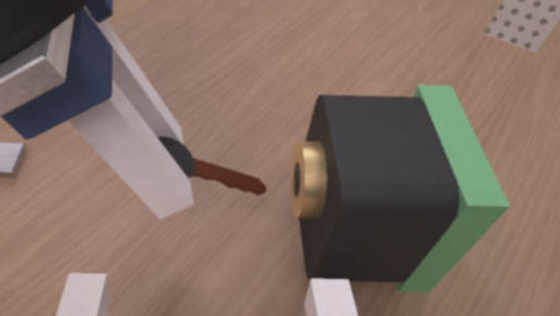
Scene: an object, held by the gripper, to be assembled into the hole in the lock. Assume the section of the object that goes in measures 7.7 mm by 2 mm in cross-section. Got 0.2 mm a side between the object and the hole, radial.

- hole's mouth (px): (296, 179)
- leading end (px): (264, 190)
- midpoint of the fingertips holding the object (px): (172, 171)
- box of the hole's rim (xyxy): [295, 169, 298, 190]
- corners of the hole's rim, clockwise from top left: (296, 169), (298, 186), (297, 190), (295, 173)
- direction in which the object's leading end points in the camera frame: [0.88, 0.26, 0.41]
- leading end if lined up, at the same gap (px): (264, 178)
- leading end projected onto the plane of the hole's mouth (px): (297, 190)
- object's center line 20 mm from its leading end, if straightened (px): (211, 188)
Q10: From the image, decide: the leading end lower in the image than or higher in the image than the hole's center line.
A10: lower
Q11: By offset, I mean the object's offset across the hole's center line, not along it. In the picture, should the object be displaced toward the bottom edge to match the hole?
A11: No
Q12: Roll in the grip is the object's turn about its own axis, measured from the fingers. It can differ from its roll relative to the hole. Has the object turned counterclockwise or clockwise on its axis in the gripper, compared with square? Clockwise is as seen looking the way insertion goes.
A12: clockwise
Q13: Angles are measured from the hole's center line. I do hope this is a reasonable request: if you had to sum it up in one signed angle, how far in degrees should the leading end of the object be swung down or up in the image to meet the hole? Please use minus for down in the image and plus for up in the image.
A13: +14°
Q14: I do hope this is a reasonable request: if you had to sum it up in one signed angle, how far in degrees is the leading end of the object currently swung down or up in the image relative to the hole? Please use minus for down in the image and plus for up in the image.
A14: -14°
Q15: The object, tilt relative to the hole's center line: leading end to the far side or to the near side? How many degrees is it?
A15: 25° to the far side
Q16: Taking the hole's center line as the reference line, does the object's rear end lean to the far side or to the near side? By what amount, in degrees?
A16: 25° to the near side
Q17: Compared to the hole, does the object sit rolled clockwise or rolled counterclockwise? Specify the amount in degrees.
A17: 2° clockwise
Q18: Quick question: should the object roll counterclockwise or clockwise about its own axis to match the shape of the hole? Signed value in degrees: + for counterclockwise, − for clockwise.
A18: +2
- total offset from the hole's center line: 4.2 mm
